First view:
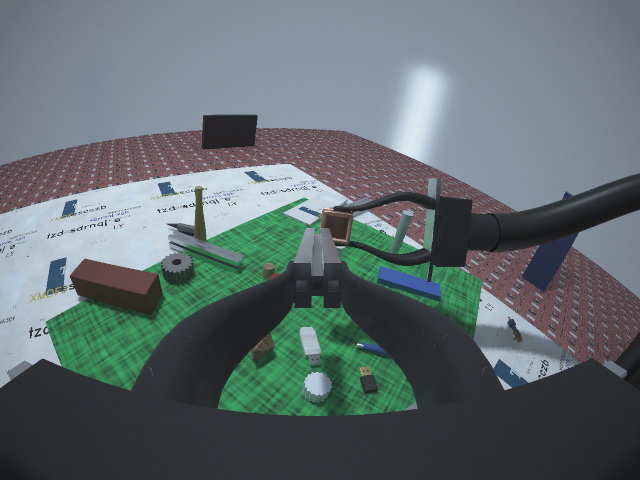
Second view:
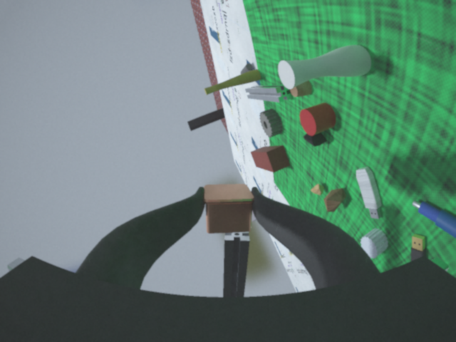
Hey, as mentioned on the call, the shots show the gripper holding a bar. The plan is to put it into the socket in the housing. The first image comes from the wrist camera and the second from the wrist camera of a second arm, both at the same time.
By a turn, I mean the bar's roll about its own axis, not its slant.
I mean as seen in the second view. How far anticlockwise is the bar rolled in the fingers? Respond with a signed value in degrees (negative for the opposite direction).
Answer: 0.0
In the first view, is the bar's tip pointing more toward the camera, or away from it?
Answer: away
